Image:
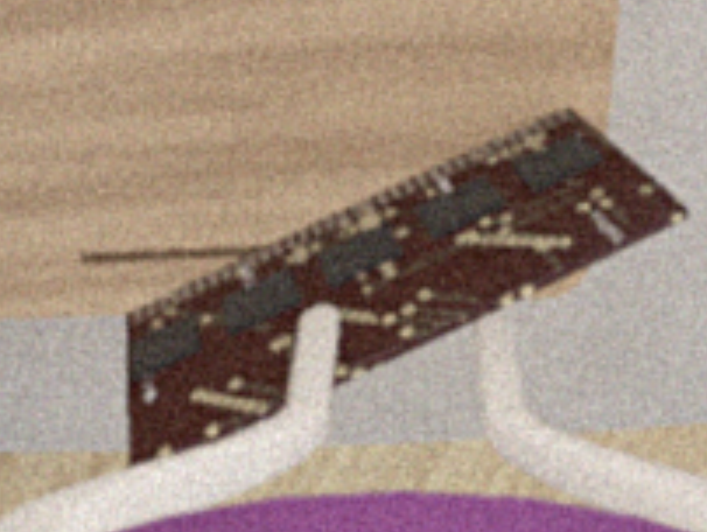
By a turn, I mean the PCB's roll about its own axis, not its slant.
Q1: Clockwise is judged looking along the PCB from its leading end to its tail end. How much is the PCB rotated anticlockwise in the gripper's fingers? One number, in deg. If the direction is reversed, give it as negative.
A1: -20.6

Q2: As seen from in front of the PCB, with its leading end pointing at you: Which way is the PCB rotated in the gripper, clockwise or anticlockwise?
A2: clockwise
